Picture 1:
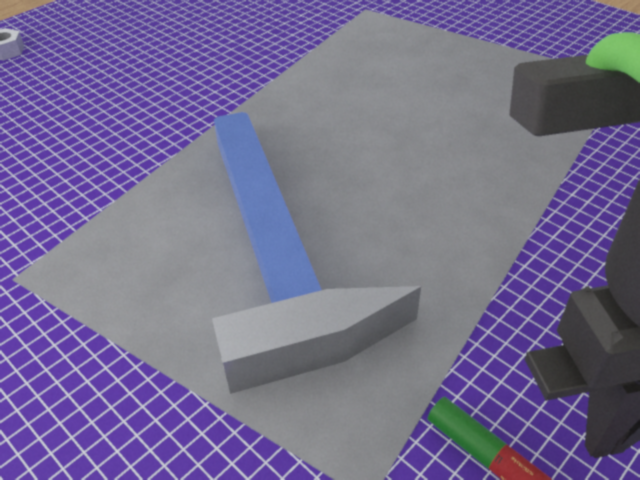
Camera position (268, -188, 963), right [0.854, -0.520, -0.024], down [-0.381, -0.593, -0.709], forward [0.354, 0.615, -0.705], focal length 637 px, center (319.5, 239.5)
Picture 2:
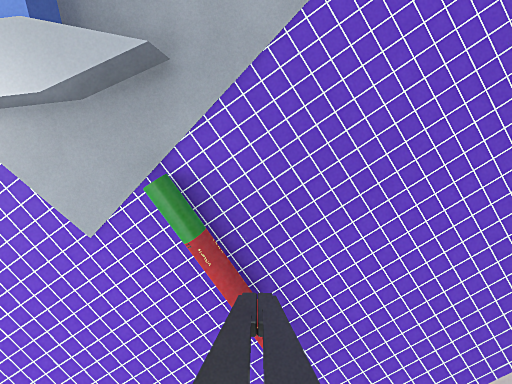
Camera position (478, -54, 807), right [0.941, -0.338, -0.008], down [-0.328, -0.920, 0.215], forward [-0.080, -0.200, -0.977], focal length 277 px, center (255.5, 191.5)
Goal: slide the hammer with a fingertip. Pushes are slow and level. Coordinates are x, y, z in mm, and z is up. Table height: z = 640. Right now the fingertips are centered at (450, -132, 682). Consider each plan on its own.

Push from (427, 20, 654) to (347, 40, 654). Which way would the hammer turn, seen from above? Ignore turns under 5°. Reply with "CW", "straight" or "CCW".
CCW

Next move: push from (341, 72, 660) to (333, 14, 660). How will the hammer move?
It slides, and turns counterclockwise by about 30° (seen from above).

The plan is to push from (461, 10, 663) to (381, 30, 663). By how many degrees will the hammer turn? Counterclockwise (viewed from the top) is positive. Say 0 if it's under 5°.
0

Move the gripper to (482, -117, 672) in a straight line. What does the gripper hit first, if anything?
Nothing

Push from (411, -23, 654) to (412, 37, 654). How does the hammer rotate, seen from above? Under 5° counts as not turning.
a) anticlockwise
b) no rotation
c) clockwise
a

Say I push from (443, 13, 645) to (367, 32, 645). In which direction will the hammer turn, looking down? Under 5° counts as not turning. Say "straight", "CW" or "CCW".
straight

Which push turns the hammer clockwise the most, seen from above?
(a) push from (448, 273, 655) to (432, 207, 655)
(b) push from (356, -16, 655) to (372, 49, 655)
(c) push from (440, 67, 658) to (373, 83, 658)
(b)

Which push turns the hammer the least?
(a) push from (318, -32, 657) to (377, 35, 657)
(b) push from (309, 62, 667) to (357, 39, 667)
(b)
